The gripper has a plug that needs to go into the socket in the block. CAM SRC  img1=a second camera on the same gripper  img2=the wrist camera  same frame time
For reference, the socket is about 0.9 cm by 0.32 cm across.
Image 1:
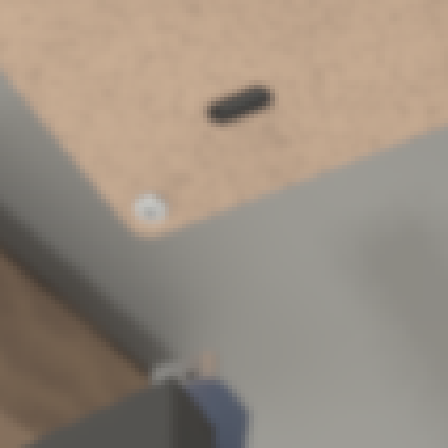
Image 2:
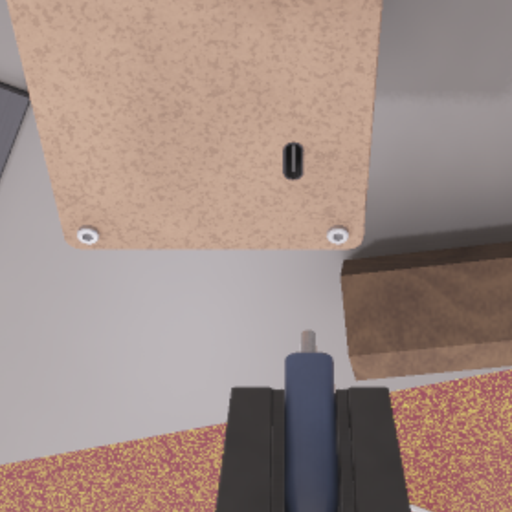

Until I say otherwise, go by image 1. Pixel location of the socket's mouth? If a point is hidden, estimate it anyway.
[239, 105]

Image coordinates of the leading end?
[187, 364]

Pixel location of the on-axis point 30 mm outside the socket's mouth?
[214, 264]

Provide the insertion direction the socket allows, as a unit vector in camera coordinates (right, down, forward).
[0.15, -0.67, 0.72]

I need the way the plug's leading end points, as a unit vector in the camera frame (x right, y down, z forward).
[0.15, -0.67, 0.72]

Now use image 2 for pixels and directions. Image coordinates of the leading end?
[307, 344]

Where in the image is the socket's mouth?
[293, 161]

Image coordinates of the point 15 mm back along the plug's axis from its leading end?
[309, 419]

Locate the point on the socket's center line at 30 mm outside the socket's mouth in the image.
[294, 276]

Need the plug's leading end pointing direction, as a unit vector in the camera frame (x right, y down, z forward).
[0.00, -0.74, 0.67]

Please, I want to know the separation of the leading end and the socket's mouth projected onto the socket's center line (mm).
42.5

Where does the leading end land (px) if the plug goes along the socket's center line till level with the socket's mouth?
[304, 173]

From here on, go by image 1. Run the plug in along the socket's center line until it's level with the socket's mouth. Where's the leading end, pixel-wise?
[227, 126]

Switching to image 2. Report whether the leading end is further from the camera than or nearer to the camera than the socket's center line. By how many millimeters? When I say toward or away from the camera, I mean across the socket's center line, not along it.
3.2 mm further

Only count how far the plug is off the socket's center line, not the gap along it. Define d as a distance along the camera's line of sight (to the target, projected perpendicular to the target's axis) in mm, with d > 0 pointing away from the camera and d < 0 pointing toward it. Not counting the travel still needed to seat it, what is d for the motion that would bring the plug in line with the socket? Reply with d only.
-3.2

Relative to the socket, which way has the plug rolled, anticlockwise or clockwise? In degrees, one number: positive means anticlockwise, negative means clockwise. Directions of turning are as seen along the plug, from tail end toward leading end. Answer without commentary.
0

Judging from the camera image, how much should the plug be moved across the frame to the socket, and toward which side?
2.2 mm toward the left

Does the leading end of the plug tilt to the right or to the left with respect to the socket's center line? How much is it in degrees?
0°

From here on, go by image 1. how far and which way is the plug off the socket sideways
1.1 mm left
